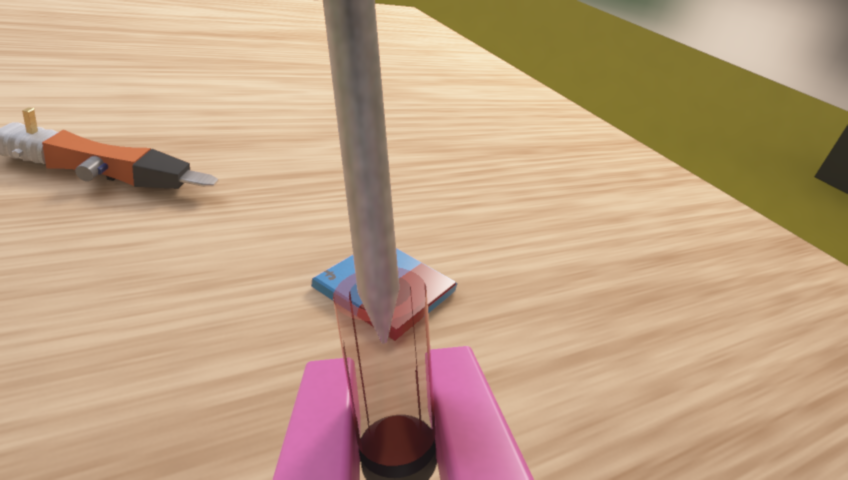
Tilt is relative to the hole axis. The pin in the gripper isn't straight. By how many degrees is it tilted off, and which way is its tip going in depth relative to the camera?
6°, tip toward the camera
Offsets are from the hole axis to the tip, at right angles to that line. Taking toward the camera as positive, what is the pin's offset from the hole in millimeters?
7.7 mm
